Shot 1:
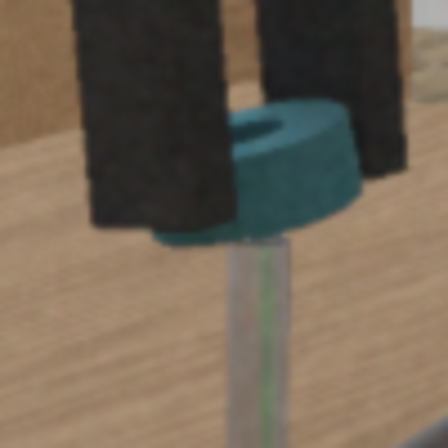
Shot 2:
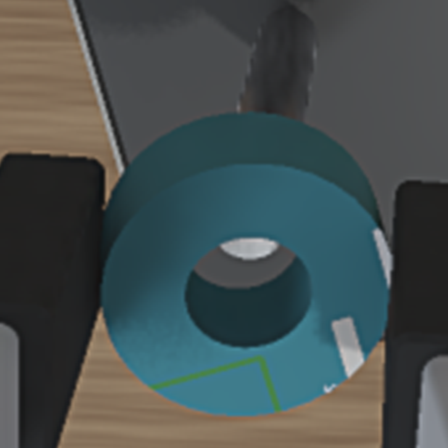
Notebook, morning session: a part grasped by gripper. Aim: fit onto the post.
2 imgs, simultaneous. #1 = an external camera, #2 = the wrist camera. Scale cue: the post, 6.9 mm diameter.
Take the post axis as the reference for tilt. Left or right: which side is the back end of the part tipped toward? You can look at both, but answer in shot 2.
Right
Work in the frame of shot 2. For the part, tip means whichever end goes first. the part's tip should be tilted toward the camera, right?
no
